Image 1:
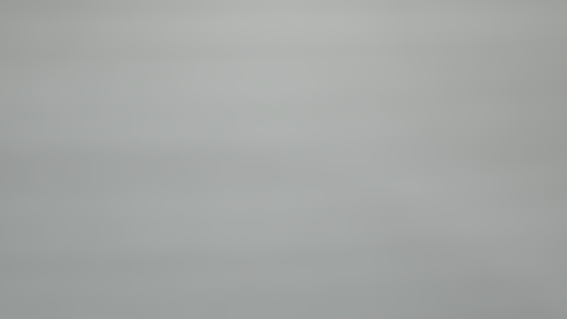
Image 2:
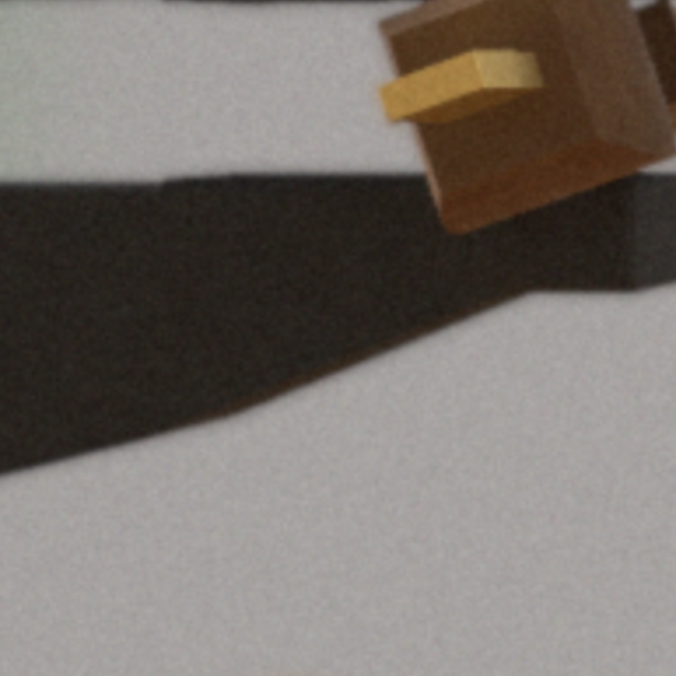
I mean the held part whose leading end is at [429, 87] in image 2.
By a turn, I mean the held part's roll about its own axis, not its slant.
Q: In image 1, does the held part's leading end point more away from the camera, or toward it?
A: away
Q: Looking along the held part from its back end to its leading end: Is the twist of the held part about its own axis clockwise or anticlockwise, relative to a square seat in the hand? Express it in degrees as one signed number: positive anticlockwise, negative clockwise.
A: -19
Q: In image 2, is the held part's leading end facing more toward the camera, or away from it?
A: toward
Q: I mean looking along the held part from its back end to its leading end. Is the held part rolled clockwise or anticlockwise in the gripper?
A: clockwise
